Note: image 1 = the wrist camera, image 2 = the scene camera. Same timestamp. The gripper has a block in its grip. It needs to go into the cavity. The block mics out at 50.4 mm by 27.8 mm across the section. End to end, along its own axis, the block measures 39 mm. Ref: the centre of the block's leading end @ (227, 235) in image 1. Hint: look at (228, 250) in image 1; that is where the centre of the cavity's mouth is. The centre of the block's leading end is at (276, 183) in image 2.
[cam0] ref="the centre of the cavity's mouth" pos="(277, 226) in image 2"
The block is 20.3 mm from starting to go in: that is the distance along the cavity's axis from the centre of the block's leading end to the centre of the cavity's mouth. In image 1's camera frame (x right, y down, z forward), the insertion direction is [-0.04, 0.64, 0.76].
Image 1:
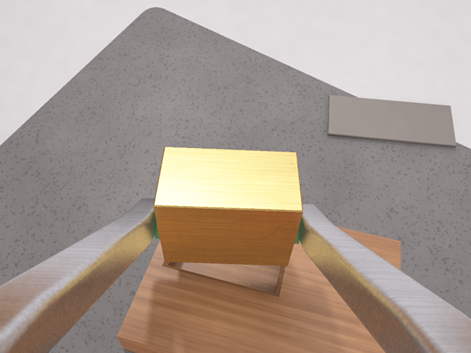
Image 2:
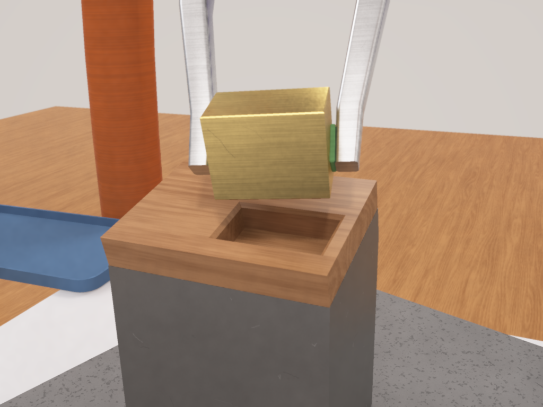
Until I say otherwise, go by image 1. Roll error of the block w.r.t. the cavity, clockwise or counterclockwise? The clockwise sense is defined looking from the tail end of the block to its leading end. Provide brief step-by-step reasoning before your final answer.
Across its leading end, its midline runs from (170, 233) to (284, 237)
Matched to the cavity, that would run from (173, 221) to (283, 249)
So it's rolled about 14° counterclockwise
Final answer: Counterclockwise
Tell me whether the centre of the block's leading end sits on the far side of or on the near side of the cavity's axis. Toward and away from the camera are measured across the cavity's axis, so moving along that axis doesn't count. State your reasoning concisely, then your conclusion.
Image 1: leading end at (227, 235), cavity at (228, 250)
Image 2: leading end at (276, 183), cavity at (277, 226)
Let g be the gap along the axis, d the offset away from image 1's camera, and s the offset to the right in image 1
s ≈ -1.0 mm
In image 1 it looks 6.5 mm out along the axis: 0.5 g + 0.87 d = 6.5
In image 2 it looks 19.1 mm out along the axis: 0.84 g - 0.53 d + 0.12 s = 19.1
Solving: g = 20.3 mm, d = -4.2 mm
Final answer: Near side
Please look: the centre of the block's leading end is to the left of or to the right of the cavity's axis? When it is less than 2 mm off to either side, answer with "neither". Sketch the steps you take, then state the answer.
Leading end at (227, 235), cavity at (228, 250)
Gap along the axis ≈ 20.3 mm
Pushed straight in, it lands at (226, 258)
Its miss has a component of 2.1 px left
Scale that way ≈ 2.11 px/mm
Offset = 2.1 / 2.11 = 1.0 mm
Final answer: neither
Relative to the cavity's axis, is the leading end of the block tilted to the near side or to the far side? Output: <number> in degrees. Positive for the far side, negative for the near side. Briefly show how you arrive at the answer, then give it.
Leading end at (227, 235)
30 mm back along its center line: (229, 192)
If it were straight, that would be at (229, 192)
The difference has a component of 0.0 px to the near side
At about 2.1 px/mm, that's 0.0 / 2.1 = 0.0 mm
Its tail end leans asin(0.0 / 30) = 0° that way
Final answer: 0
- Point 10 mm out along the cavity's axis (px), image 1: (229, 239)
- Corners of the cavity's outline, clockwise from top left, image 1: (187, 214), (287, 239), (275, 292), (167, 263)
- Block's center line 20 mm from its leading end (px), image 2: (271, 143)
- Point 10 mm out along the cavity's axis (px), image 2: (275, 208)
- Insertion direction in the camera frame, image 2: [0.11, 0.85, 0.51]
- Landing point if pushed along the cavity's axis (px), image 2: (281, 221)
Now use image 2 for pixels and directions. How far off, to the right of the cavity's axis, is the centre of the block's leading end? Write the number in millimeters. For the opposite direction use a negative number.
+1.9
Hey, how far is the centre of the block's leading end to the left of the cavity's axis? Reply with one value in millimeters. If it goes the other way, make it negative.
-1.9
